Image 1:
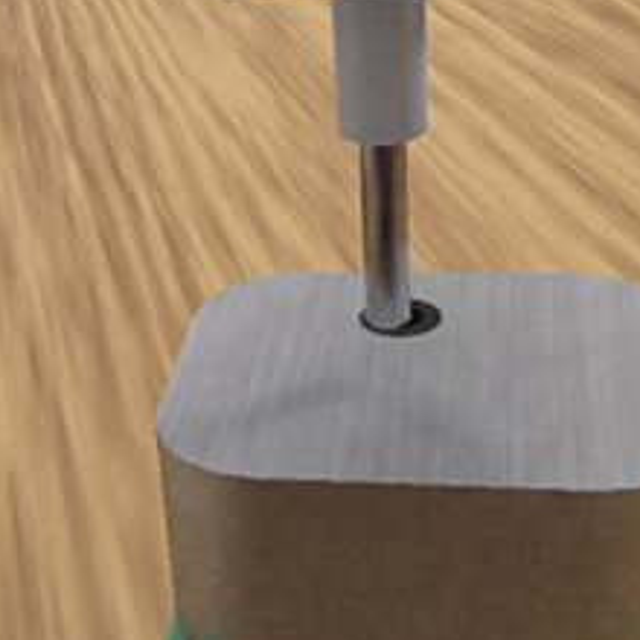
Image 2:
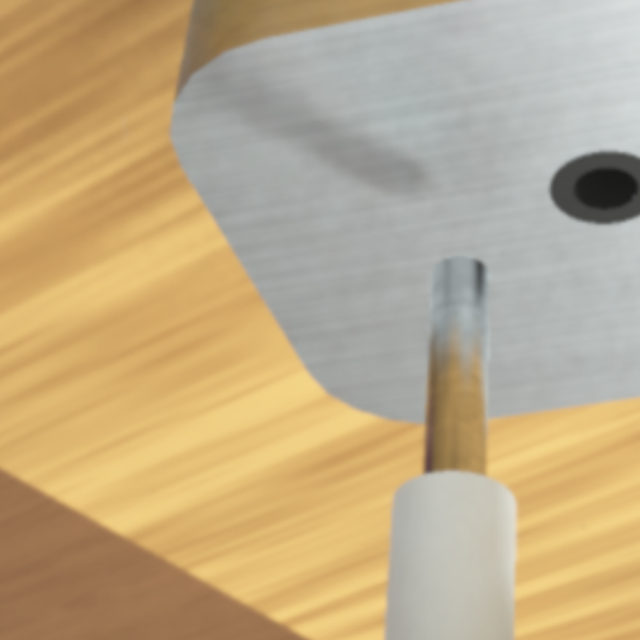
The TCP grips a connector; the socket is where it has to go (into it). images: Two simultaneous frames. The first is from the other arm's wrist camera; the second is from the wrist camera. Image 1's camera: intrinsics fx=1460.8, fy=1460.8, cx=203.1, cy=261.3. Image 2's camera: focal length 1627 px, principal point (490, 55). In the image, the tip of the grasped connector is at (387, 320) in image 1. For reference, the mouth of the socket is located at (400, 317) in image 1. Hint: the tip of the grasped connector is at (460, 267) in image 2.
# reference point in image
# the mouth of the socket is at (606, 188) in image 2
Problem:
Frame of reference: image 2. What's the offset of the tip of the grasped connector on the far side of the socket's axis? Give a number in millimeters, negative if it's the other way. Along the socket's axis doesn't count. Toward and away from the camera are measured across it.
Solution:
+2
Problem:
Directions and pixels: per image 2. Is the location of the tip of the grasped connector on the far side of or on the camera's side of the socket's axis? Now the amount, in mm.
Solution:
2 mm to the far side
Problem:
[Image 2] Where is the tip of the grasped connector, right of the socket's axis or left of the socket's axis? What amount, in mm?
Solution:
10 mm left
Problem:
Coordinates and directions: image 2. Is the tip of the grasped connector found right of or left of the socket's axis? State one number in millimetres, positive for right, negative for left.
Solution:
-10
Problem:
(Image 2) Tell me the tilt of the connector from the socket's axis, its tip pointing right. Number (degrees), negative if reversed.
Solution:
+1
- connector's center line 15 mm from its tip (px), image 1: (383, 162)
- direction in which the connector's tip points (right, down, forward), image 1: [0.08, 0.90, 0.43]
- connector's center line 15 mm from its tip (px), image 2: (455, 459)
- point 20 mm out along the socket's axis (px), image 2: (621, 437)
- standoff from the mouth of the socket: 5 mm
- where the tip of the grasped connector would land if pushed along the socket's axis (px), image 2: (462, 209)
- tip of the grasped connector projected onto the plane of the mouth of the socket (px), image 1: (389, 371)
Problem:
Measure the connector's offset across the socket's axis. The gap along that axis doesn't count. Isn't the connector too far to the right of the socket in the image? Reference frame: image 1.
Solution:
No
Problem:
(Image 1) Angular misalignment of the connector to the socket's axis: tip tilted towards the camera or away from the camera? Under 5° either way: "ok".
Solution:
ok
